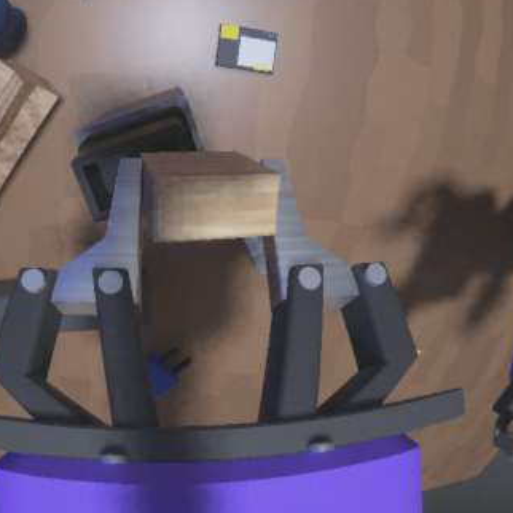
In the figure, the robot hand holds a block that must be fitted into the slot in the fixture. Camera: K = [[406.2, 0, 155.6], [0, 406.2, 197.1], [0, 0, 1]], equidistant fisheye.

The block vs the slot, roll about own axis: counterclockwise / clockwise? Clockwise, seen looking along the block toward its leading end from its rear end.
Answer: clockwise

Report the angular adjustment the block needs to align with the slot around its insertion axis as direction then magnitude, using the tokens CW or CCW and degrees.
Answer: CCW 18.6

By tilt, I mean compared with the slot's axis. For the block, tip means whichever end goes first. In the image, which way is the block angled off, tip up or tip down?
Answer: Tip down

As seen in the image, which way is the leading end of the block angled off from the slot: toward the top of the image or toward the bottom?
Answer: bottom

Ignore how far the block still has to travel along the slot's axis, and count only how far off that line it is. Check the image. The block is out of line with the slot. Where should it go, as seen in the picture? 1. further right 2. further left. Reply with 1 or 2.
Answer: 2

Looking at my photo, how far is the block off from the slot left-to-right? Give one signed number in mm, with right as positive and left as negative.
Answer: +14.1 mm

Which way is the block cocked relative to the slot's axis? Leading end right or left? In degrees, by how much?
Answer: left, 8.2°

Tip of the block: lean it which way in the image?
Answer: Right

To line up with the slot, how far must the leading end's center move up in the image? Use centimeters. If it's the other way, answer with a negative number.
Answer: -0.06

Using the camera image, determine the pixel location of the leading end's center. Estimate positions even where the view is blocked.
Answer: (188, 175)

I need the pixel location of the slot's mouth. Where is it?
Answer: (135, 174)

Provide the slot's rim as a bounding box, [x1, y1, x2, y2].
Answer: [81, 135, 190, 212]

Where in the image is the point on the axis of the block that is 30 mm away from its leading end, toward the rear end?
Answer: (217, 206)

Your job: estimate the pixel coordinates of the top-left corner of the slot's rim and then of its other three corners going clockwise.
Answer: (81, 166), (174, 135), (190, 183), (100, 212)

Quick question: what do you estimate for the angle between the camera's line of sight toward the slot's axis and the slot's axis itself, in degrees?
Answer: 15.3°

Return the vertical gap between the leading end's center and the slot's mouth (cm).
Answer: 0.21 cm

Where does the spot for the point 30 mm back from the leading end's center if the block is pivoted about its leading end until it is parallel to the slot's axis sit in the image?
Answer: (195, 214)

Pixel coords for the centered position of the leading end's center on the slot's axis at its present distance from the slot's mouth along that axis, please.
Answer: (135, 176)

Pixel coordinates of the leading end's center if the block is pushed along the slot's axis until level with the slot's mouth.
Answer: (187, 173)
